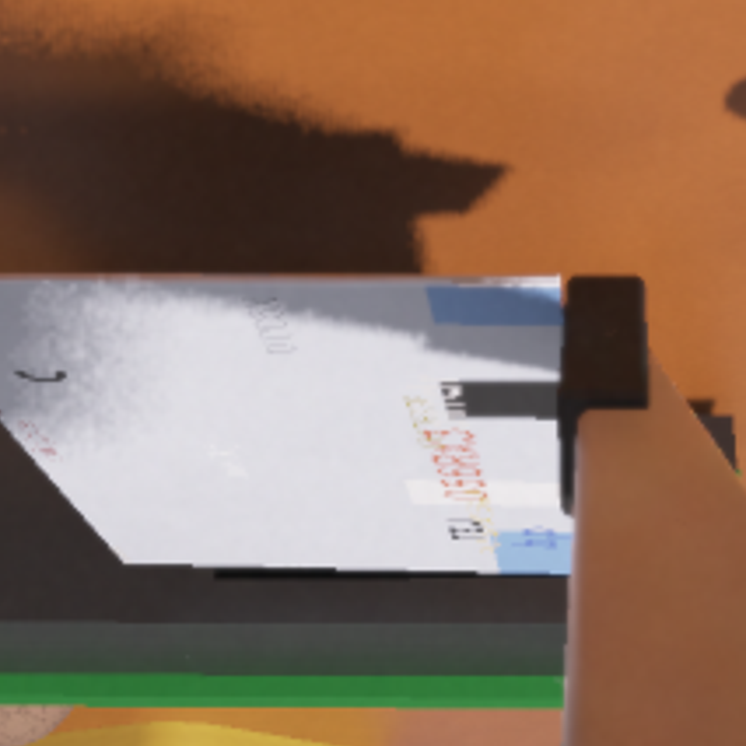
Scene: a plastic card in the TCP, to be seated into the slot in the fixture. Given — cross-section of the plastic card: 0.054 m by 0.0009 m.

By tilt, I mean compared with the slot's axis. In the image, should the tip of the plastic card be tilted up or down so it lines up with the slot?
up
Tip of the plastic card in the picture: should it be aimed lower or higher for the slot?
higher
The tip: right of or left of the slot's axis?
left
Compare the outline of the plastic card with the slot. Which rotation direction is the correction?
Counterclockwise
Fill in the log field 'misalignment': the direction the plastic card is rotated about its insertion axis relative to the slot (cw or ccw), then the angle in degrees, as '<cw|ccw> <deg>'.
cw 2
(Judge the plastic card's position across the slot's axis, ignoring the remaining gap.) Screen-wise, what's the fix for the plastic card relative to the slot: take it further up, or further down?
Take it further up on the screen.
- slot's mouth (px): x=436, y=571
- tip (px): x=354, y=565
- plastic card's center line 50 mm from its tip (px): x=285, y=425
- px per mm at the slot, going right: 8.2
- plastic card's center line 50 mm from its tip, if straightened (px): x=288, y=447
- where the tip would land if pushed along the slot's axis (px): x=369, y=590
